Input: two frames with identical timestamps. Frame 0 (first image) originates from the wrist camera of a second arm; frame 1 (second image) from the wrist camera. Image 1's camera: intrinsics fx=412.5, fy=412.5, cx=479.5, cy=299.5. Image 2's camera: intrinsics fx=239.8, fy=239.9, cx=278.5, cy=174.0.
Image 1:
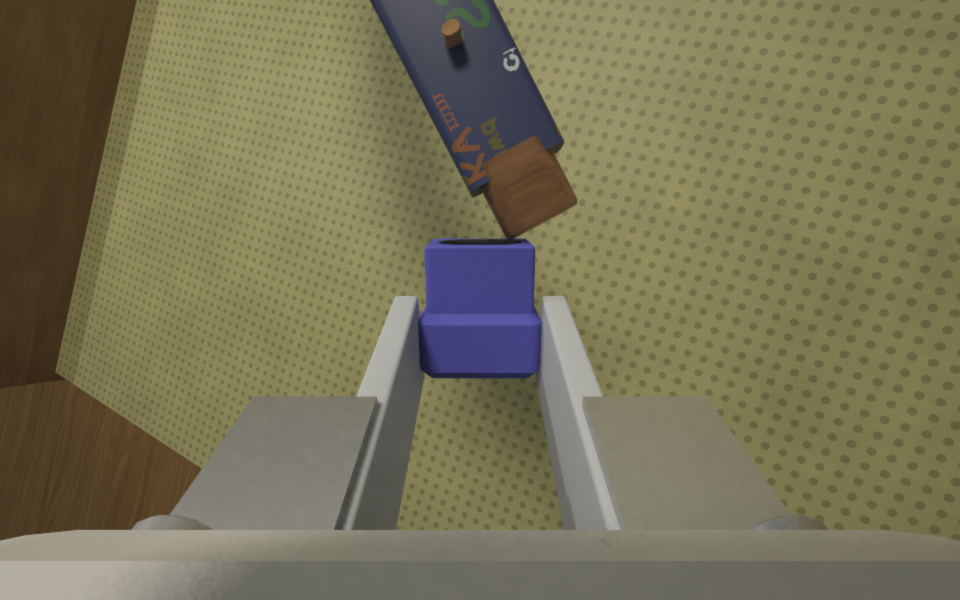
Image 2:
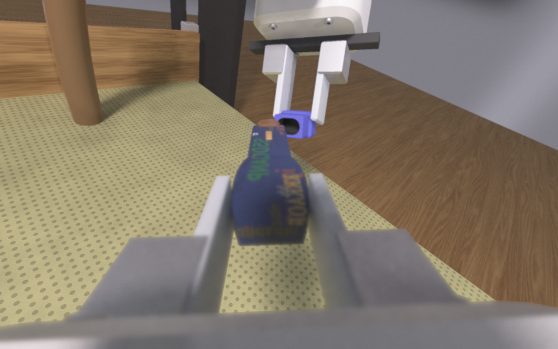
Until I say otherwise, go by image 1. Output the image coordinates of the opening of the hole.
(480, 241)

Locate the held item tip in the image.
(542, 222)

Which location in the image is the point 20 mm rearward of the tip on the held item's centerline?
(491, 122)

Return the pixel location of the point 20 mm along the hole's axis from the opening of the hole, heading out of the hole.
(480, 124)

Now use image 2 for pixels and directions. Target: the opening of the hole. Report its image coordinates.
(287, 126)

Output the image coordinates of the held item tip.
(268, 126)

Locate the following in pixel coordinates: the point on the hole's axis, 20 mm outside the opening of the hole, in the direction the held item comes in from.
(273, 130)

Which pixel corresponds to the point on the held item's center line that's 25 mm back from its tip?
(269, 140)

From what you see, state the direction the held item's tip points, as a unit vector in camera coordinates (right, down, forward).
[-0.04, -0.46, 0.88]

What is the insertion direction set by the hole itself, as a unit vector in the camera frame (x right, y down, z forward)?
[0.43, -0.27, 0.86]

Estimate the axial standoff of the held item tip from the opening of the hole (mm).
3

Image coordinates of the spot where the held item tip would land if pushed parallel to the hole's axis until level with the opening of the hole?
(271, 125)

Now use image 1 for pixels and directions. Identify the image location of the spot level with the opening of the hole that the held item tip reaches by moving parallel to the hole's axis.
(542, 241)

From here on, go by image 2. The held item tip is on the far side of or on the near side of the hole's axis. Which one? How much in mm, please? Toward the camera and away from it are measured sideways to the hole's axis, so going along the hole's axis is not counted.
11 mm to the far side

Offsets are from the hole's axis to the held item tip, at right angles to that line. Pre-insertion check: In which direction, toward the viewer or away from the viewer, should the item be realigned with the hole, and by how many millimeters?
Toward the viewer, 11 mm

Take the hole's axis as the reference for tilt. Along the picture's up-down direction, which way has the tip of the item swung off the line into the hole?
Upward

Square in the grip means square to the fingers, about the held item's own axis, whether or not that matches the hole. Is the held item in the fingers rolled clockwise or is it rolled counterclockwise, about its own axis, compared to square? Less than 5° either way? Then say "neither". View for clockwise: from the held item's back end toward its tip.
neither

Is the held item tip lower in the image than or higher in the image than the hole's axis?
higher

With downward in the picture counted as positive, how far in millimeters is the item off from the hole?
-3 mm

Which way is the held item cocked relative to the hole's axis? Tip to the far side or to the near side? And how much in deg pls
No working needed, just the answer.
25° to the far side

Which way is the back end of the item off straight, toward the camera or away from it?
Toward the camera, by 25°.

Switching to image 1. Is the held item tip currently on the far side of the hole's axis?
yes
